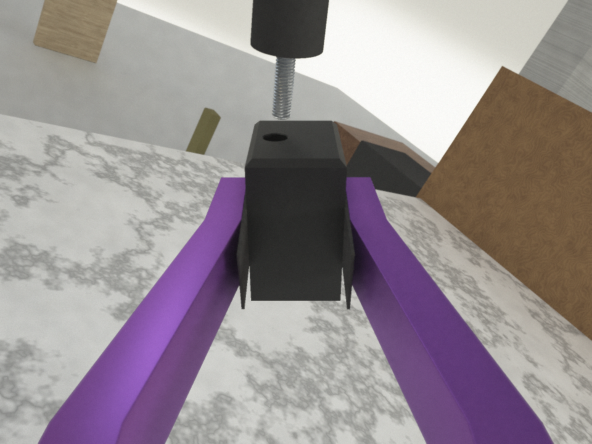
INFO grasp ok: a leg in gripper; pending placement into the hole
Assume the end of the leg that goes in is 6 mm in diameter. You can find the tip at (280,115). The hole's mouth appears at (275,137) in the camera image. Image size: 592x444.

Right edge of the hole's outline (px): (287,137)
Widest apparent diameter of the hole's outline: 24 px
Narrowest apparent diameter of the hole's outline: 8 px
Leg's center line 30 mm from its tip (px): (289,13)
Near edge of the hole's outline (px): (275,141)
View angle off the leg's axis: 66.3 degrees
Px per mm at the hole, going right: 3.4
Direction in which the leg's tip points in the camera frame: [-0.10, 0.82, 0.57]
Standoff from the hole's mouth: 4.4 mm
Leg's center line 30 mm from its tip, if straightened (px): (279,10)
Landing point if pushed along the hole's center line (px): (281,129)
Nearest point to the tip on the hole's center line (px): (275,122)
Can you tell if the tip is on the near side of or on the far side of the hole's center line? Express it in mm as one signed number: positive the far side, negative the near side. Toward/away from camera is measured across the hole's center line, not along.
7.0
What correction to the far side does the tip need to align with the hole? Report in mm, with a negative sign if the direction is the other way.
-7.0
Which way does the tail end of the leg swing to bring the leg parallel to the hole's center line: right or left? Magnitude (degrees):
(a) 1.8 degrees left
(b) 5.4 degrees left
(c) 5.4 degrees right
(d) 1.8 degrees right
b
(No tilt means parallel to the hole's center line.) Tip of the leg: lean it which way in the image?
Right
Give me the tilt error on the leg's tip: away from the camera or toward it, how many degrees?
Away from the camera, 7.5°
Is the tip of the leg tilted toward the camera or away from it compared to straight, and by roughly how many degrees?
Away from the camera, 7.5°
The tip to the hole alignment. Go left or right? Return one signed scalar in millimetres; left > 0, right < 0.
1.8
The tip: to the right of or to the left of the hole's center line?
Right
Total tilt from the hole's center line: 9.3 degrees
